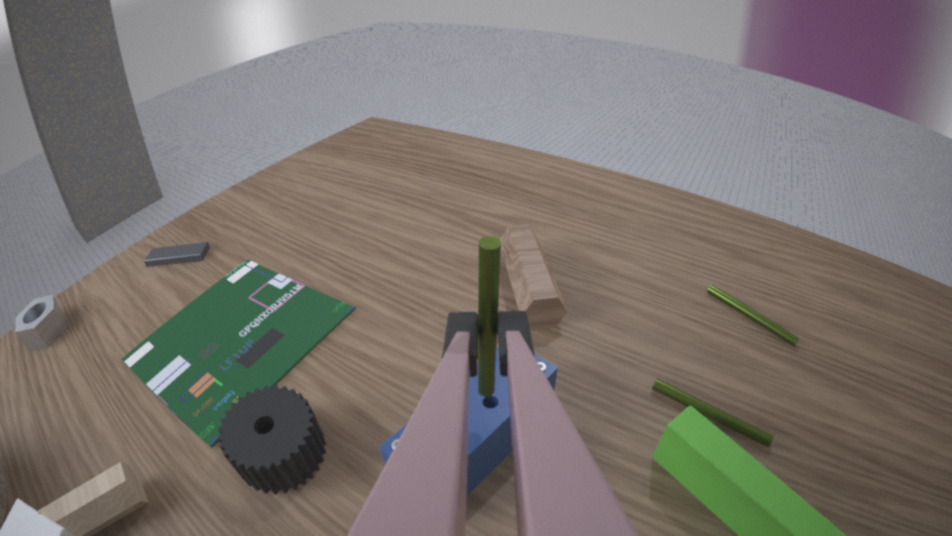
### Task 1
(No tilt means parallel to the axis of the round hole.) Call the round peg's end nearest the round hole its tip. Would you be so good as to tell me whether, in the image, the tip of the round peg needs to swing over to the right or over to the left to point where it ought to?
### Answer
It needs to swing 2° over to the right.
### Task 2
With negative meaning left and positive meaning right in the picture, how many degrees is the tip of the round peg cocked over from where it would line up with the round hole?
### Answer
-2°
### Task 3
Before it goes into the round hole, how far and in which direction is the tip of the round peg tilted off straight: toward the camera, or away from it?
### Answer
2° away from the camera
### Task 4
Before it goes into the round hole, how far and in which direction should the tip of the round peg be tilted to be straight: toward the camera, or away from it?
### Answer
2° toward the camera
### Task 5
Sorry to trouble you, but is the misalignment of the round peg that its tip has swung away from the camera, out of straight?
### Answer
Yes
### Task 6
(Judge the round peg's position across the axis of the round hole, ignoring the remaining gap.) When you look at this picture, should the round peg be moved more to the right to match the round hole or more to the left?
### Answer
right
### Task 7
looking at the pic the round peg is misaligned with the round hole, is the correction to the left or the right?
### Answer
to the right
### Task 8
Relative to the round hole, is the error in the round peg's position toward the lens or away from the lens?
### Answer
Toward the lens
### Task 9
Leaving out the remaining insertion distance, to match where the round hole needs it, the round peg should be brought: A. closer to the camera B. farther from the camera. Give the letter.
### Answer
B
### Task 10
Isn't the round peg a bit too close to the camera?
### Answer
Yes
